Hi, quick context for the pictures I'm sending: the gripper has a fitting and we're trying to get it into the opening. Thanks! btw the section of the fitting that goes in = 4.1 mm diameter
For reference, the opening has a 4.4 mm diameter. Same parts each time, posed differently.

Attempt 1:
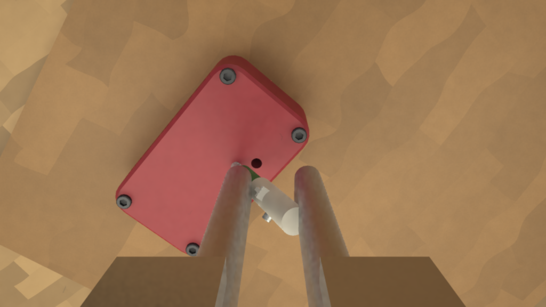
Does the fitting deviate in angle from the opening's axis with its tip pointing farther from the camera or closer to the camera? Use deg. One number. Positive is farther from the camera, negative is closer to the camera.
11

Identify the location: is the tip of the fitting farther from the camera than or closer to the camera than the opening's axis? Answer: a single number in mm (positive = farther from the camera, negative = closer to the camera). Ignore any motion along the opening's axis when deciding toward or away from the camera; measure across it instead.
2
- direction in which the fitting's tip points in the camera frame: [-0.35, -0.22, 0.91]

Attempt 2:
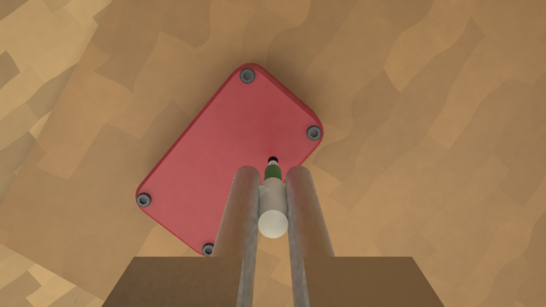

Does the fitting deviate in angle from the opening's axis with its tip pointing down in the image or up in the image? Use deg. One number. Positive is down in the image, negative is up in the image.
0

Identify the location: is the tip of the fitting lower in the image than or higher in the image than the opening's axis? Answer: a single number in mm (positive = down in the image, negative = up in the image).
0
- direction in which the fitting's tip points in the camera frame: [0.00, -0.24, 0.97]

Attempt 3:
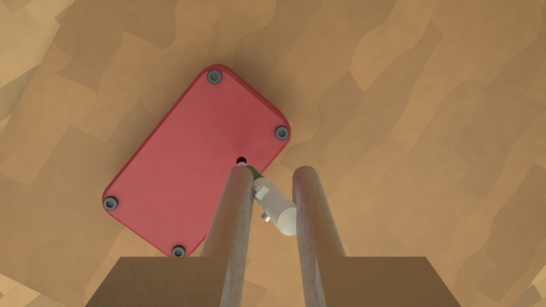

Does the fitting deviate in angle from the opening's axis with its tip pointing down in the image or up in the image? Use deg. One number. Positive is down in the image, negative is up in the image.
0

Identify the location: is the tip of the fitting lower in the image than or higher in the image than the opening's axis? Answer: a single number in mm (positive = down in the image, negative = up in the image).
0
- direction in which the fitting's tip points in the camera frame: [-0.29, -0.22, 0.93]

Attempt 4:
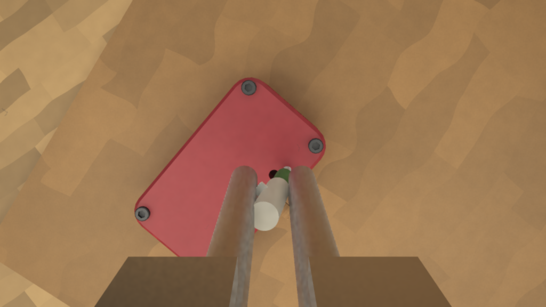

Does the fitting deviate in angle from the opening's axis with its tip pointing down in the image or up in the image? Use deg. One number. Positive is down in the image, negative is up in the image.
-2

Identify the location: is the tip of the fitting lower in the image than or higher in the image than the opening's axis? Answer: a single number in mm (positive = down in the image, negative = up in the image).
-2
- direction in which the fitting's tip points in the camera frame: [0.13, -0.16, 0.98]

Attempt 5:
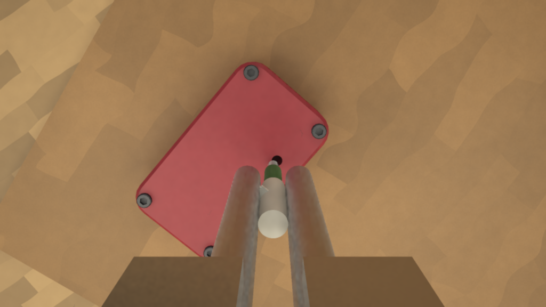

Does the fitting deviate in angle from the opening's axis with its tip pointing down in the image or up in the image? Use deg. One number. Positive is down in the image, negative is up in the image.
-2

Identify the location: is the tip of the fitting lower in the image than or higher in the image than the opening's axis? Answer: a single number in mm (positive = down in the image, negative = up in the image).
2
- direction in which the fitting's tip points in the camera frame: [0.00, -0.24, 0.97]

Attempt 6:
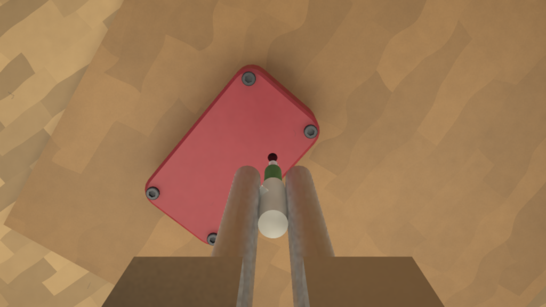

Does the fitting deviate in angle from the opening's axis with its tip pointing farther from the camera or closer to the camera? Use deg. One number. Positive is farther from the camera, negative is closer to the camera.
2

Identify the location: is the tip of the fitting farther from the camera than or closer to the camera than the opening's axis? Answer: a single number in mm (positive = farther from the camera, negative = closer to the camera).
-3
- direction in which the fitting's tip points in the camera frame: [0.00, -0.24, 0.97]

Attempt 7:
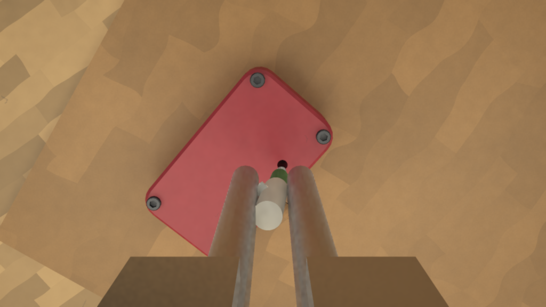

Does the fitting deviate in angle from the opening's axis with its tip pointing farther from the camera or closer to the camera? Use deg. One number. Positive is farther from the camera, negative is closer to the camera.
5

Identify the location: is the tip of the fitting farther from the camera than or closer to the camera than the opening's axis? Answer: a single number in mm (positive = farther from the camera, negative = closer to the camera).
1
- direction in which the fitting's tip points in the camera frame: [0.08, -0.16, 0.98]

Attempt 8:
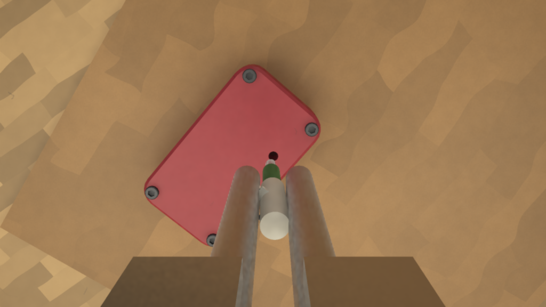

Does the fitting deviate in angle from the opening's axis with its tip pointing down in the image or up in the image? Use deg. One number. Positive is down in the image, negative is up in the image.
-2

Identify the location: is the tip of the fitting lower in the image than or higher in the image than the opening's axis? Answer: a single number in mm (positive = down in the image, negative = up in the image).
-1
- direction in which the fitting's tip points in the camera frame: [-0.02, -0.25, 0.97]
